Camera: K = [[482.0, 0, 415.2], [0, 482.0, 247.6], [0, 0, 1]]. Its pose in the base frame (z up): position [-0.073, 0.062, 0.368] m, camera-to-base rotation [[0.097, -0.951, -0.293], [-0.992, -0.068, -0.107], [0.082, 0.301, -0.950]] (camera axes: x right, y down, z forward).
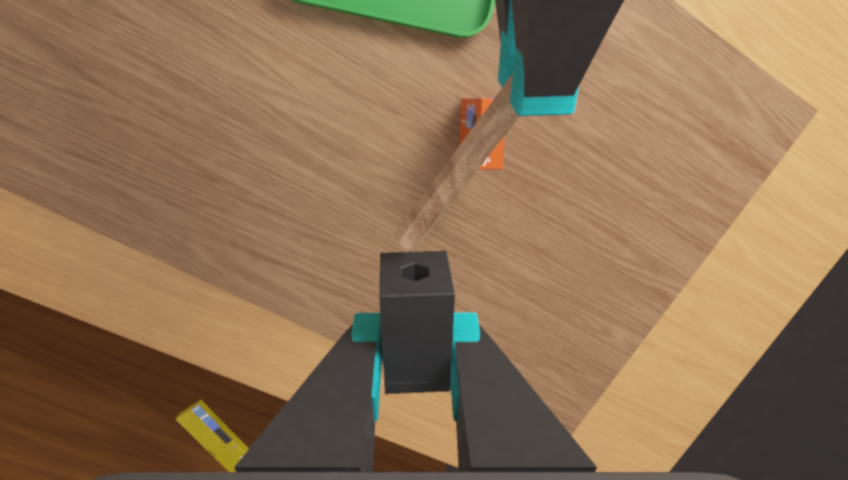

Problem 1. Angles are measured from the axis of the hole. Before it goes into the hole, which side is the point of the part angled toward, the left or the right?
It's angled toward the left.
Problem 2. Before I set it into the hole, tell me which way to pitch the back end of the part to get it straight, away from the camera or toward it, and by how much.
Away from the camera by 3°
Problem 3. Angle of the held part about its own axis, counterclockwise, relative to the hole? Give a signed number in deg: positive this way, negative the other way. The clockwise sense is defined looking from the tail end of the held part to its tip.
15
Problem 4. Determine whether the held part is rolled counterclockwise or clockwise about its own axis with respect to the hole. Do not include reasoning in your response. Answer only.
counterclockwise
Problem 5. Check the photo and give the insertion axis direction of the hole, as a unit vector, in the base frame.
[-0.96, -0.12, -0.26]
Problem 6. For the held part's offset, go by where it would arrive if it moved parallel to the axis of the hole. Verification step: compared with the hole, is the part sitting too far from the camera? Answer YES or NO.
YES
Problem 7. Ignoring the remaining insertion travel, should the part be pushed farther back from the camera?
No.
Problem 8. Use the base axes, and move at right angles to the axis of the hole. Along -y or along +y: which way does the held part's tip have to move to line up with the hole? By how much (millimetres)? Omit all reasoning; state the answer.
-y, 2.7 mm
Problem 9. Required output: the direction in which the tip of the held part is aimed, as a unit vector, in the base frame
[-0.85, 0.44, -0.29]
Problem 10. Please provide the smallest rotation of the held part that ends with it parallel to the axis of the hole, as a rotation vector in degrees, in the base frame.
[-9, 4, 32]
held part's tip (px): [404, 242]
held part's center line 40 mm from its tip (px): [494, 124]
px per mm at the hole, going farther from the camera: 2.1
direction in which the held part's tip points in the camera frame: [-0.54, 0.69, 0.48]
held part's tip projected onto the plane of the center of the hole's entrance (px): [404, 260]
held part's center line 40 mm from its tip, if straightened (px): [401, 95]
